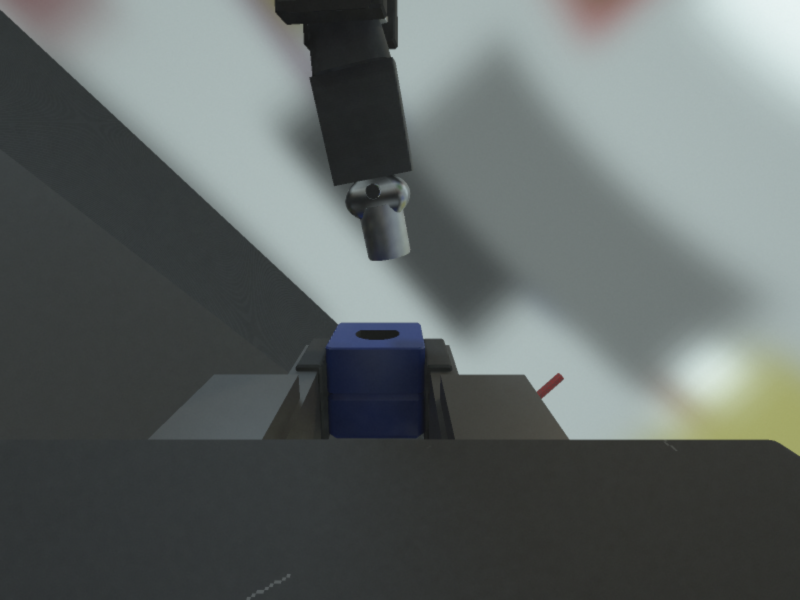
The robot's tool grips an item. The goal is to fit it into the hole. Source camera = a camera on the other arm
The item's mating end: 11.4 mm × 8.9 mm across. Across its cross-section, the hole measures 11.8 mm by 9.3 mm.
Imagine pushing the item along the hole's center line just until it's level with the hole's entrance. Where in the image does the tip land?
(390, 328)

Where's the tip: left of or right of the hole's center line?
right

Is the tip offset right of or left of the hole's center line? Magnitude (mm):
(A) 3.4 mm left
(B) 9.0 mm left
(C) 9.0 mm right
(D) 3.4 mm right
D

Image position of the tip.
(389, 255)

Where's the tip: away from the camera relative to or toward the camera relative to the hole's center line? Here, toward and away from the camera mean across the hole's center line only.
away

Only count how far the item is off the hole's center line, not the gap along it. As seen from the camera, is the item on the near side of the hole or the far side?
far

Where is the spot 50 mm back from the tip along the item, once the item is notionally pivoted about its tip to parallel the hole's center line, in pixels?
(388, 47)

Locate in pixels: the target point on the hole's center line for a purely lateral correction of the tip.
(376, 257)

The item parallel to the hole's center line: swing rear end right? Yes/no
yes

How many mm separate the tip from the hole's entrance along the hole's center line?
20.1 mm

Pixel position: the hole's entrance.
(377, 333)

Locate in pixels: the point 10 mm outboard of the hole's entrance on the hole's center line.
(377, 296)

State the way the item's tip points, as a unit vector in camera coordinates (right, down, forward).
[0.19, 0.94, 0.30]
